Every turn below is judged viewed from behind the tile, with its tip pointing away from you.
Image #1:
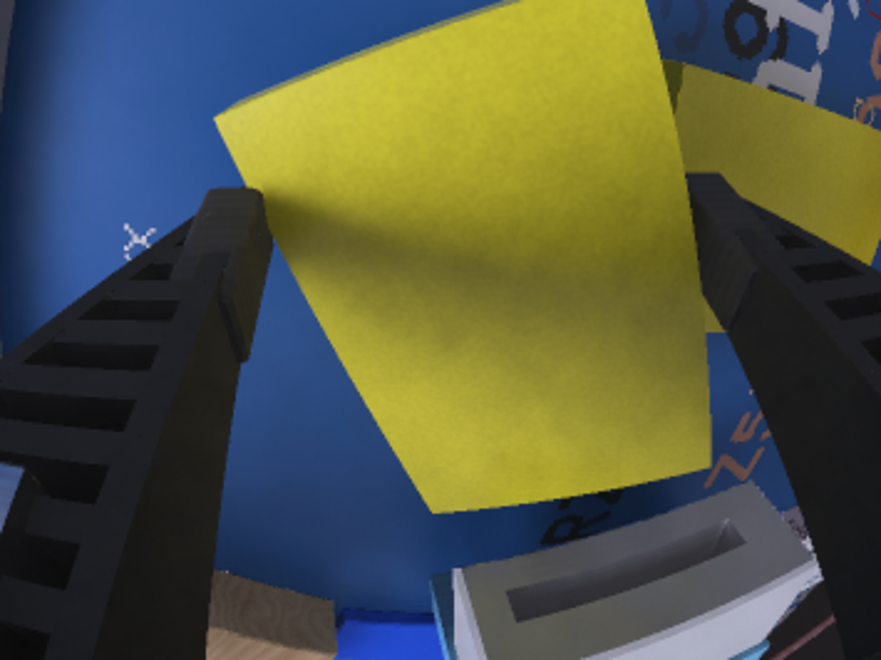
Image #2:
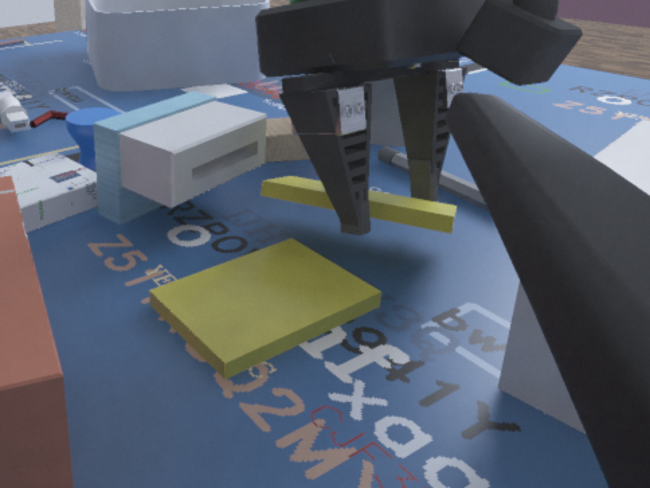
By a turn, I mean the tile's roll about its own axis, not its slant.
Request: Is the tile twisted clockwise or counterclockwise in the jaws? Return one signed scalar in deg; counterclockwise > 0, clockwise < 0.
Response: -13
